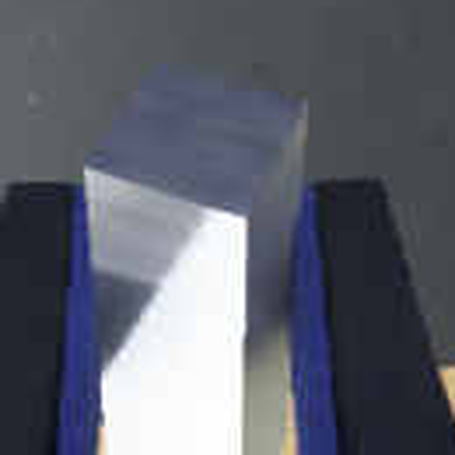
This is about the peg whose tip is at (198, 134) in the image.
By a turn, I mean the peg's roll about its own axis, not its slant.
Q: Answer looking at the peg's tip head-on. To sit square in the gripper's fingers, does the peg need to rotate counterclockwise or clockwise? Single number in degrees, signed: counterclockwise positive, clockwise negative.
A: 24
